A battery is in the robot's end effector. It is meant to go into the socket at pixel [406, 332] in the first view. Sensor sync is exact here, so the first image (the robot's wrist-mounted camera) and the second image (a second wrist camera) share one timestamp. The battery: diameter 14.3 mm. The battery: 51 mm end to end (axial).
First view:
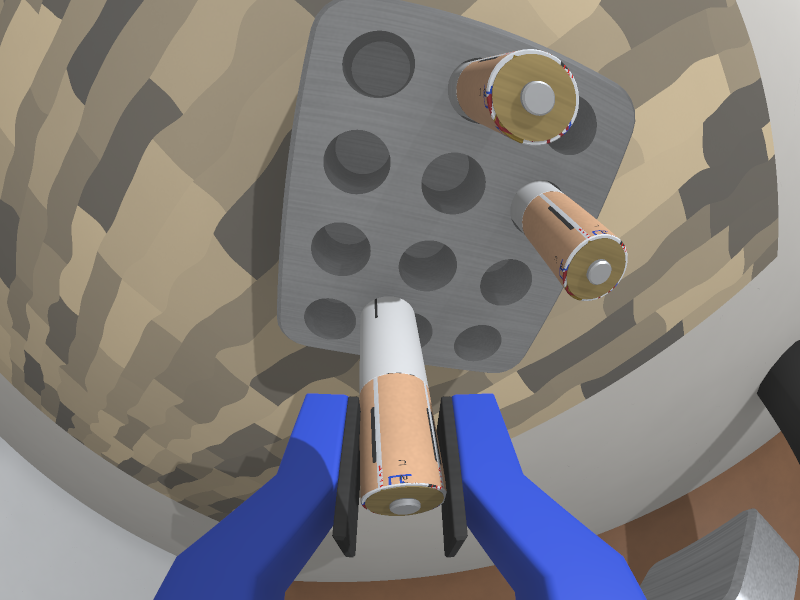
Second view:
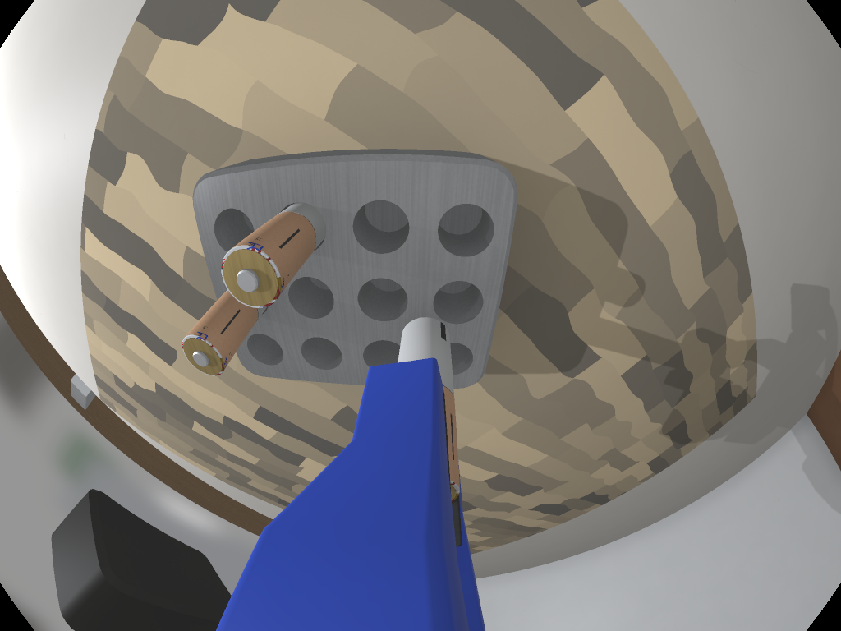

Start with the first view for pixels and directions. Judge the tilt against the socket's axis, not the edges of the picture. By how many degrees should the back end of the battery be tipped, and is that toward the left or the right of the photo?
3°, toward the left.
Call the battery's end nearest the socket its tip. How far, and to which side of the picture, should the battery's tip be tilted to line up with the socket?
3° to the right
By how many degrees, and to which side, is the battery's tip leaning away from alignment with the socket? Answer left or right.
3 degrees, left
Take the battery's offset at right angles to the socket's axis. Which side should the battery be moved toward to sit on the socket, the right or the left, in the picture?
right
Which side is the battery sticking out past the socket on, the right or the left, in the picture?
left
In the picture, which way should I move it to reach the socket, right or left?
right
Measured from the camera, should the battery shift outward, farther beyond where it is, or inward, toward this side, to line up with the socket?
Outward
